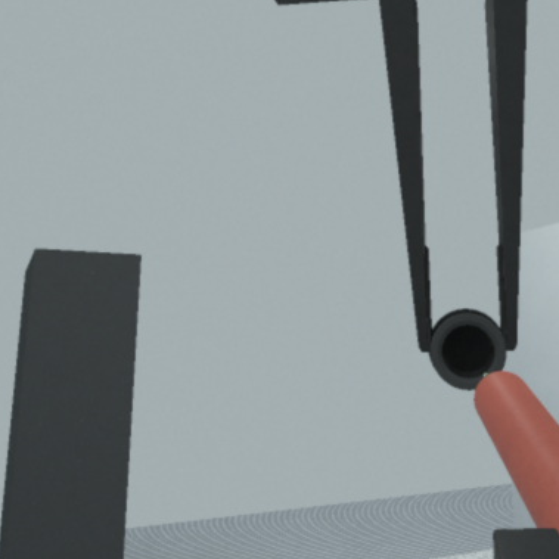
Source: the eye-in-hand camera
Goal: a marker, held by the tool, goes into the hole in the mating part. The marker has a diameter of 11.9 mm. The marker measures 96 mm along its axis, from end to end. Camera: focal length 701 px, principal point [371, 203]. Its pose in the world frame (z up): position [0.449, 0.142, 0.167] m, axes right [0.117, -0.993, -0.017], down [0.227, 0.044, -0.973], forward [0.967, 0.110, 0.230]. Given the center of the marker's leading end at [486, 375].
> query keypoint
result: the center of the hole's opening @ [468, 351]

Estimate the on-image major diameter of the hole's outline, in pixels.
55 px
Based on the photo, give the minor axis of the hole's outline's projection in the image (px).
53 px
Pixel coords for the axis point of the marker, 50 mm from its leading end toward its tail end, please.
[548, 470]
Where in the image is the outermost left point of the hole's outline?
[441, 351]
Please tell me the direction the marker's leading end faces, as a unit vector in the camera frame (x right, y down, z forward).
[-0.04, -0.06, 1.00]
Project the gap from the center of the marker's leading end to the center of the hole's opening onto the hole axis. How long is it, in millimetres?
Can't tell exactly when looking along the axis: roughly 8 to 27 mm. A look from the side would settle it.
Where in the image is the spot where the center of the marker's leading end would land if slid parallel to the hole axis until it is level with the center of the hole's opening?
[484, 370]
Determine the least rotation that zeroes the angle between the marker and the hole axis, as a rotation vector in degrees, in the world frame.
[1, 13, -8]
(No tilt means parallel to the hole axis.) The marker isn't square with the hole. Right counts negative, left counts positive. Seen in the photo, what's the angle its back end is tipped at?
-9°
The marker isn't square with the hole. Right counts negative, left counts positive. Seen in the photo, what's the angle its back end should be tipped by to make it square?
9°
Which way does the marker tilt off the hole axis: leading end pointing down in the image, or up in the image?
up
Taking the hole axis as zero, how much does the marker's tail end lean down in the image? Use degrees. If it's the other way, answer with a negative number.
13
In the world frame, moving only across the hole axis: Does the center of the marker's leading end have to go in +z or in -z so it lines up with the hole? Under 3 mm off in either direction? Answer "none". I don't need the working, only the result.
+z
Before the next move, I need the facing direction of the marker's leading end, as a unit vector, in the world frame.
[0.95, 0.14, 0.29]
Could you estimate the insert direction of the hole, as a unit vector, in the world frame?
[1.00, 0.00, 0.07]
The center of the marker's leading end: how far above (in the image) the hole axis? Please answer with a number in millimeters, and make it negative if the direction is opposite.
-4.6
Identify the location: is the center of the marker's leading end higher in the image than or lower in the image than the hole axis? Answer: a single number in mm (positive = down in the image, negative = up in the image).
4.6
